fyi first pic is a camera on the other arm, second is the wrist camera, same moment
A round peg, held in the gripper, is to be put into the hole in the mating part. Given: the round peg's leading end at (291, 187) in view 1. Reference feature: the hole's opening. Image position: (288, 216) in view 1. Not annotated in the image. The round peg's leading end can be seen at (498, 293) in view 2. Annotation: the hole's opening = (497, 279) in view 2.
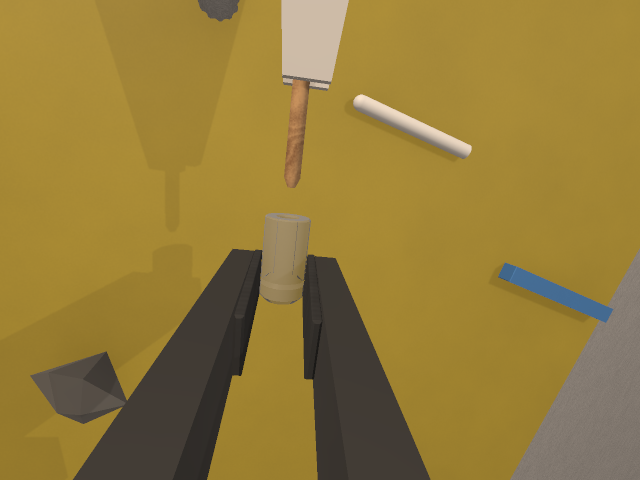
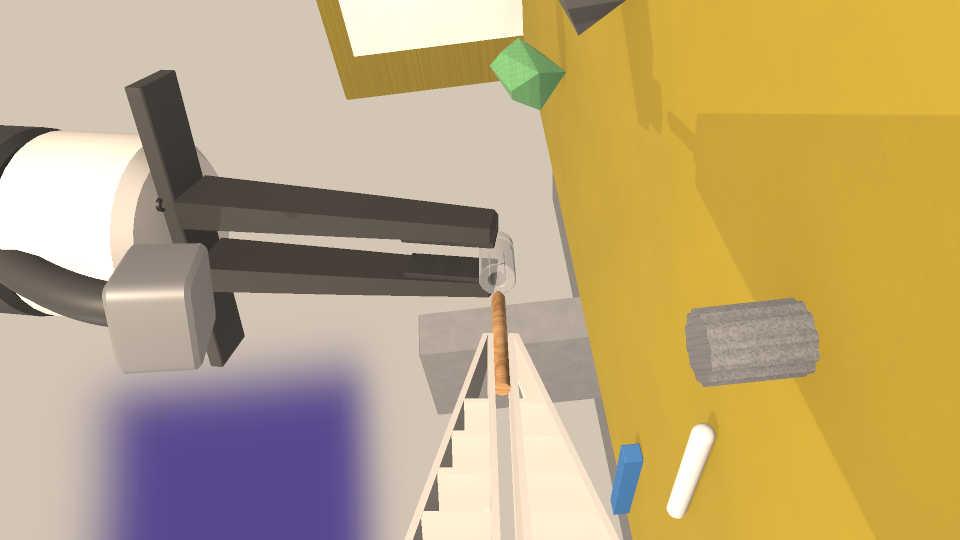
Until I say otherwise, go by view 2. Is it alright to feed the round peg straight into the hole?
Yes. It's lined up and straight, so slide it straight in.
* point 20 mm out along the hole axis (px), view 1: (295, 141)
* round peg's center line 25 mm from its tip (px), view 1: (300, 89)
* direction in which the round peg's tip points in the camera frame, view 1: [-0.11, 0.97, 0.21]
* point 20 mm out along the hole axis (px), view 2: (499, 315)
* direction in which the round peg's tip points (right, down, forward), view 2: [0.01, -0.55, 0.83]
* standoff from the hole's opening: 8.0 mm
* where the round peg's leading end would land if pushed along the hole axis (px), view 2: (497, 279)
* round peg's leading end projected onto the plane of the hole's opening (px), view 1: (288, 216)
